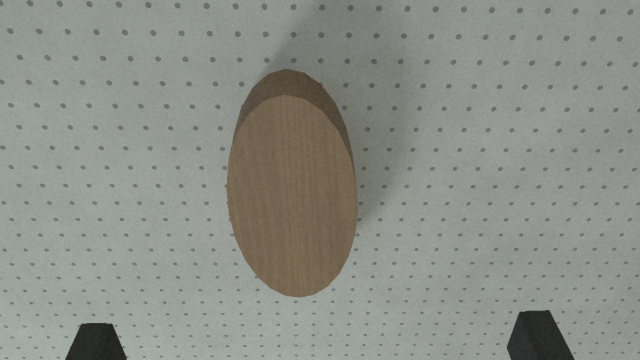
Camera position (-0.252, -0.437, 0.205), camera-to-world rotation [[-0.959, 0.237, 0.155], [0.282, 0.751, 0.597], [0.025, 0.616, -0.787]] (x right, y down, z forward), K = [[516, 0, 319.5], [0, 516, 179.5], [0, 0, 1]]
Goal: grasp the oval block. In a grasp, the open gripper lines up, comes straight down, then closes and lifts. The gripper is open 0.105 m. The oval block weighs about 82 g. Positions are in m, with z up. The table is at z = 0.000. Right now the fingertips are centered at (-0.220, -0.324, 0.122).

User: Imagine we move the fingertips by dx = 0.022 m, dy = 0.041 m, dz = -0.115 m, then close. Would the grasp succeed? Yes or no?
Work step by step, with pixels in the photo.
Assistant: Open fingertips: (188, 196) and (399, 190)
Their height above the table: 0.007 m
Way in: clear.
The fingers overlap it by 0.016 m from their tips.
Width at the pads: 0.060 m
Once gripped, the pads press on it head-on.
Weight: about 82 g
Center of mass: (293, 196), 0.002 m horizontally from the middle of where it's gripped
The pads can hold that.
Answer: Yes
